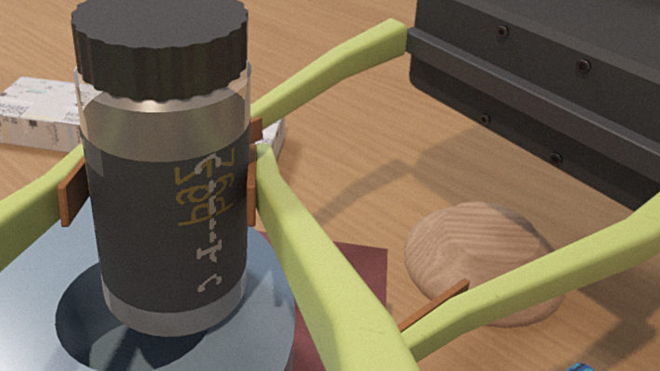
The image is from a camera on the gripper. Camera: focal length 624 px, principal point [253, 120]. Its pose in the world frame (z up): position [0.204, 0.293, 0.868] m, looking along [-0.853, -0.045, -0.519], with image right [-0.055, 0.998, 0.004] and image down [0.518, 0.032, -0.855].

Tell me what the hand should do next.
Move the held jar 11.6 mm to the left and 4.4 mm toward the viewer. Then guide it straight in.
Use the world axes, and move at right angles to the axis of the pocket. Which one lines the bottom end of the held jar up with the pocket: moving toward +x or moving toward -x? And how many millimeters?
7.3 mm +x
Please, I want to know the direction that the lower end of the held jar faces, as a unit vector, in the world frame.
[0.00, -0.02, -1.00]
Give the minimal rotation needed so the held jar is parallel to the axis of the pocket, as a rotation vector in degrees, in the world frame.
[1, 0, 0]
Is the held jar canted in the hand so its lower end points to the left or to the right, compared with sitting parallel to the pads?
Left
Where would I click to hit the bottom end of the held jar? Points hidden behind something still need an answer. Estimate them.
[175, 284]
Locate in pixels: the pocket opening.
[137, 305]
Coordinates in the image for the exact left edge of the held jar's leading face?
[111, 292]
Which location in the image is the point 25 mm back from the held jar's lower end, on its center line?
[172, 218]
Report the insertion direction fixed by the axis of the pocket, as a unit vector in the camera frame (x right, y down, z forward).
[0.00, 0.85, 0.52]
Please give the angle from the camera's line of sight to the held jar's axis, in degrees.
44
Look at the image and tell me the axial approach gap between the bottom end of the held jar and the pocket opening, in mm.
1.6
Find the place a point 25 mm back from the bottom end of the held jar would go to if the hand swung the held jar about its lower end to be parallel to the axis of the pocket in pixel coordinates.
[170, 218]
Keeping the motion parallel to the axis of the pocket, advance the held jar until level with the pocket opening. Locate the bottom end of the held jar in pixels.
[176, 287]
